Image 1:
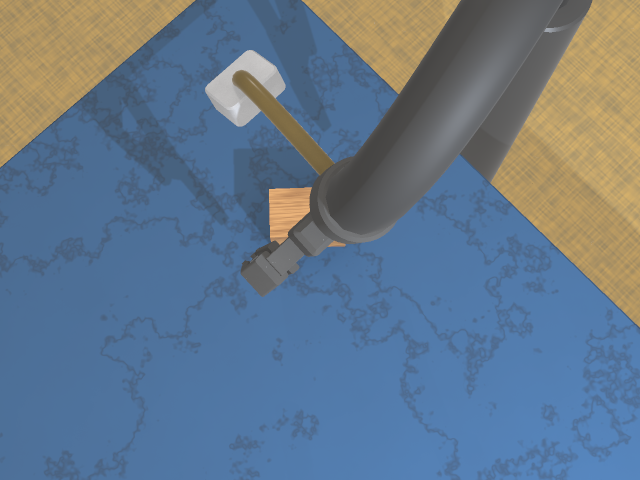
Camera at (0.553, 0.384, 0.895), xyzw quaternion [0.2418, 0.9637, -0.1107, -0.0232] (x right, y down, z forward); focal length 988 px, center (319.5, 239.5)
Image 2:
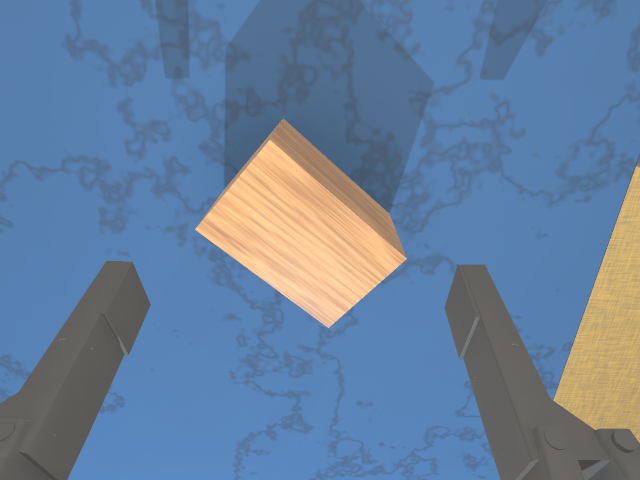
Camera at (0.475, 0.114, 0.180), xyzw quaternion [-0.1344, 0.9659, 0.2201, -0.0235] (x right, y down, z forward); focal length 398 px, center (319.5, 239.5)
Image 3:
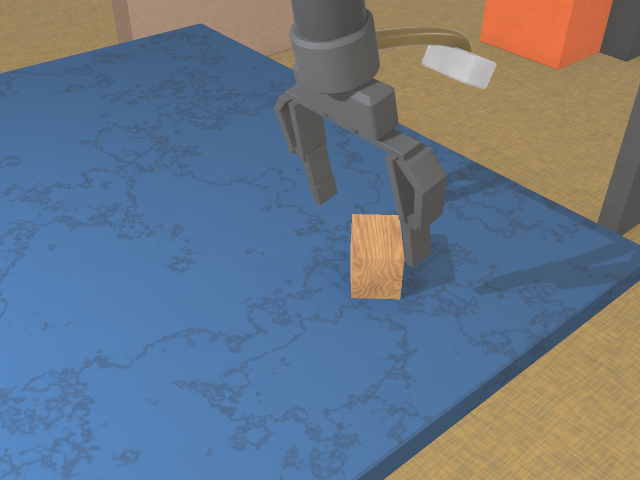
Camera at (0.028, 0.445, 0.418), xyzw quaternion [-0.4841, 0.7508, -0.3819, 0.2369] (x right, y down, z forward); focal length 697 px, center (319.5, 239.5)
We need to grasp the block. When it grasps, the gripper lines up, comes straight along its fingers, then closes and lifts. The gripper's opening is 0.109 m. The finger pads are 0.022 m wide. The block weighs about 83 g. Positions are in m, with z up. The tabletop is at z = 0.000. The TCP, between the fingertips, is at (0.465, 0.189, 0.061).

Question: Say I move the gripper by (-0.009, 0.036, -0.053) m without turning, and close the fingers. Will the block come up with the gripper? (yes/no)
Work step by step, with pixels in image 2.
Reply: Open fingertips: (197, 290) and (409, 292)
Their height above the table: 0.008 m
Way in: clear.
The fingers overlap it by 0.011 m from their tips.
They meet a corner or a slope.
That's too steep for friction to hold.
Answer: no

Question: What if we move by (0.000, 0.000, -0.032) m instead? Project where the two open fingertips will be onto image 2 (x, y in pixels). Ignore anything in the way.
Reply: (173, 244) and (429, 246)

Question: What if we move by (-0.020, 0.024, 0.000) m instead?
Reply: (188, 347) and (472, 350)

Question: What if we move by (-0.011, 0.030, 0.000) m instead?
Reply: (164, 354) and (444, 357)

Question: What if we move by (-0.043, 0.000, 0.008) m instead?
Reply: (258, 325) and (572, 328)
